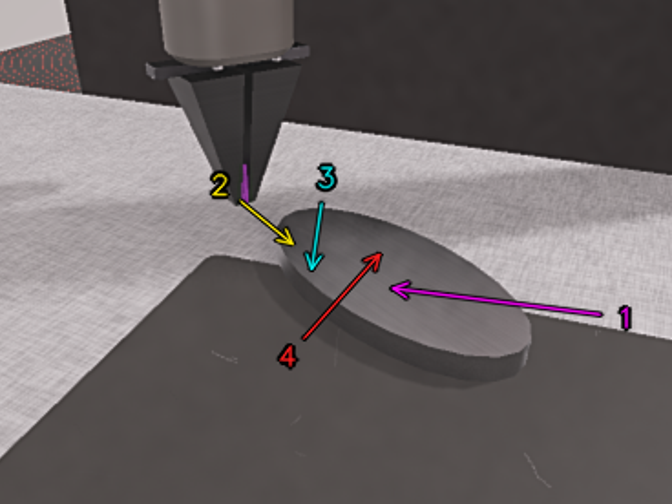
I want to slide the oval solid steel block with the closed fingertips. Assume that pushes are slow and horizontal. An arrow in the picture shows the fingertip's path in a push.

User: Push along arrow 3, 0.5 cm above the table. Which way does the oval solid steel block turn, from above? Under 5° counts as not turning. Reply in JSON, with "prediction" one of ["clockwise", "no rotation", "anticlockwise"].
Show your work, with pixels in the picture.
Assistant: The push goes from [321, 203] to [311, 269].
In the picture, it goes mostly down.
The center of mass is at [385, 279].
The push's line passes left of the center of mass.
Pushing down, left of the center of mass, turns it counterclockwise.
Answer: {"prediction": "anticlockwise"}
